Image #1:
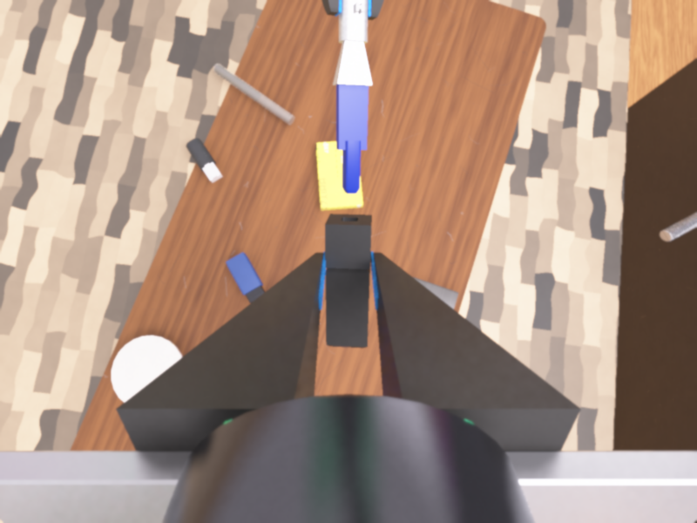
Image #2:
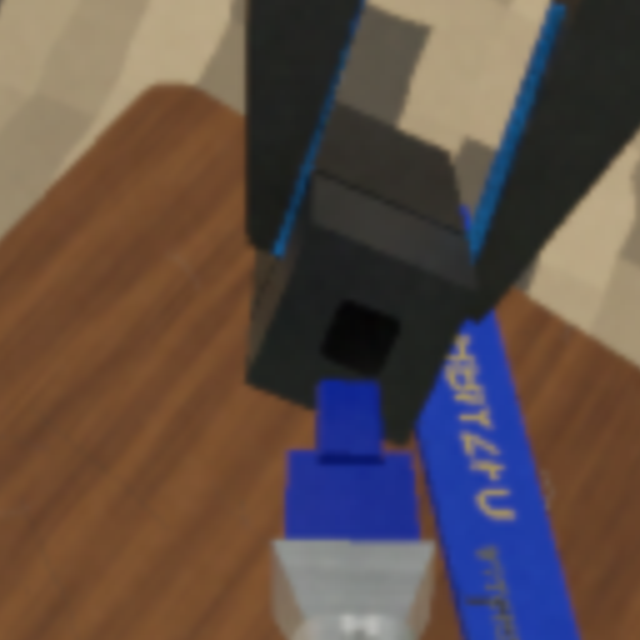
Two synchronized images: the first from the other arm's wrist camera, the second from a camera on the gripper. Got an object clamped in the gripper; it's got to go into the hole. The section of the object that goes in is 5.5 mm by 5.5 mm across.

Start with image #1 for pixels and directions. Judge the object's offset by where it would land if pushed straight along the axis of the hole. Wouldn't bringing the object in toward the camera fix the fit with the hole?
Yes

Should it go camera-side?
Yes.
